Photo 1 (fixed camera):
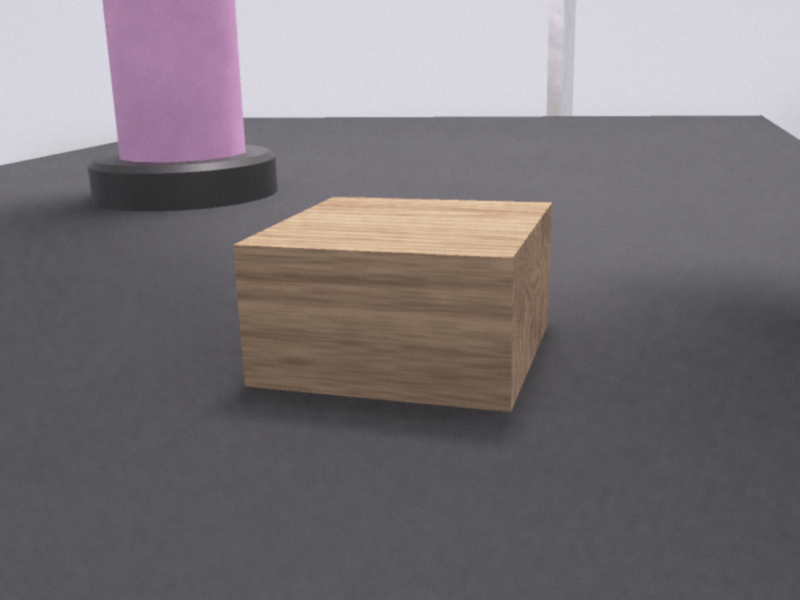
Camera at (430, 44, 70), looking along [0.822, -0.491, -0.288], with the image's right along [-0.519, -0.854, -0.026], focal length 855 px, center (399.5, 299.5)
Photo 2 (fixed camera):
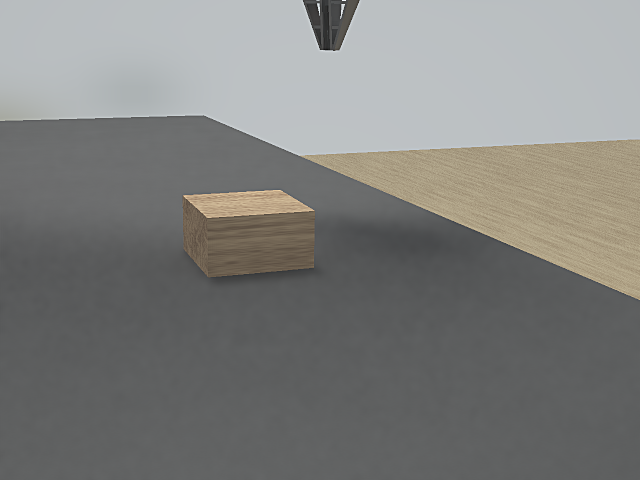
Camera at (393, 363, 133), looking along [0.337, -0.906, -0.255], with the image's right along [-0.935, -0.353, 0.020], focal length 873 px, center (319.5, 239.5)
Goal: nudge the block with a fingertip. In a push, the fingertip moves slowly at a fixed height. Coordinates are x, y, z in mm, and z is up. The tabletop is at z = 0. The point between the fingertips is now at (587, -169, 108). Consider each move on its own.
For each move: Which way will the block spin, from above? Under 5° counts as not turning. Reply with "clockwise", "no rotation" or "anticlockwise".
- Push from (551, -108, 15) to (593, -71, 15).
anticlockwise
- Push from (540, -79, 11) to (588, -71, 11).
anticlockwise
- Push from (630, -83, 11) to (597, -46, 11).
anticlockwise
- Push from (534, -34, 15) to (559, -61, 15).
anticlockwise
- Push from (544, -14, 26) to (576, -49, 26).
anticlockwise
